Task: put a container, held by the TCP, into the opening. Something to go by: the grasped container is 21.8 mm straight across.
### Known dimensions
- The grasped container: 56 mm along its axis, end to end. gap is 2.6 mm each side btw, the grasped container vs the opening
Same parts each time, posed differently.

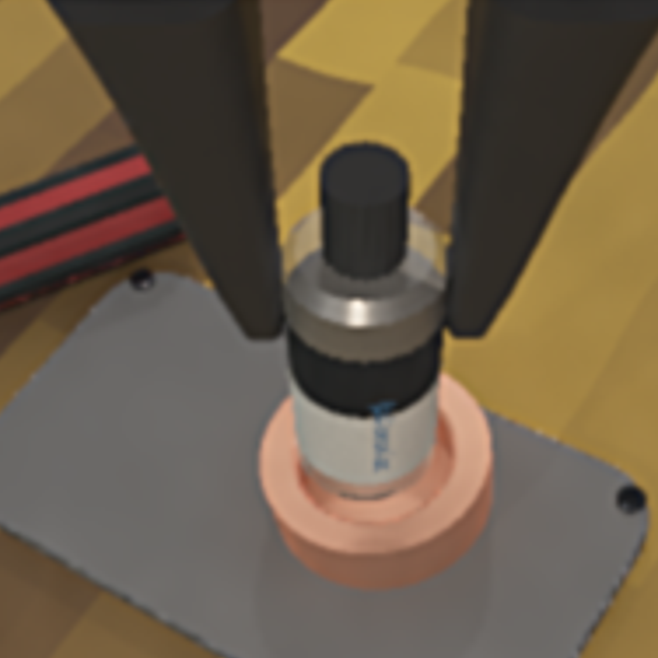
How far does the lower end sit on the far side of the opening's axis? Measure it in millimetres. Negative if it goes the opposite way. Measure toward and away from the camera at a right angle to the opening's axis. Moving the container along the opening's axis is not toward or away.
-7.6
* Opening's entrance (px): [374, 451]
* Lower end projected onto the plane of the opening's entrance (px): [374, 489]

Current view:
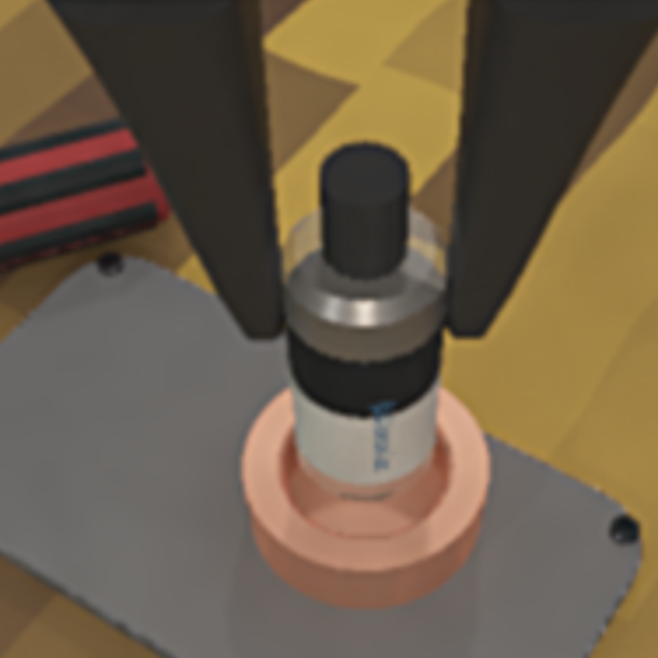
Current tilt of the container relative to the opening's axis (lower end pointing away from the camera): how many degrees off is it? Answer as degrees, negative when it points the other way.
0
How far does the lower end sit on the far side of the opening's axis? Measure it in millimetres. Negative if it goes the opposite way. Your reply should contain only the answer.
0.0
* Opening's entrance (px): [365, 462]
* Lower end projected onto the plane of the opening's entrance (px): [365, 462]

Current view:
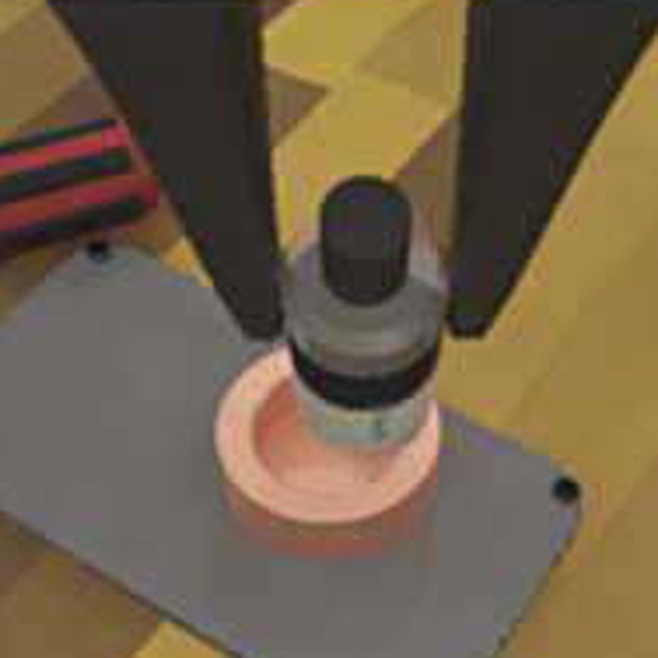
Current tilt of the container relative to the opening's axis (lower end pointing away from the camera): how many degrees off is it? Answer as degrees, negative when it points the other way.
+16
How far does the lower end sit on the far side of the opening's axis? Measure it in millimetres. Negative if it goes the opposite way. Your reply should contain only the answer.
-7.6
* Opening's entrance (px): [328, 427]
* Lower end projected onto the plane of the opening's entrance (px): [364, 461]
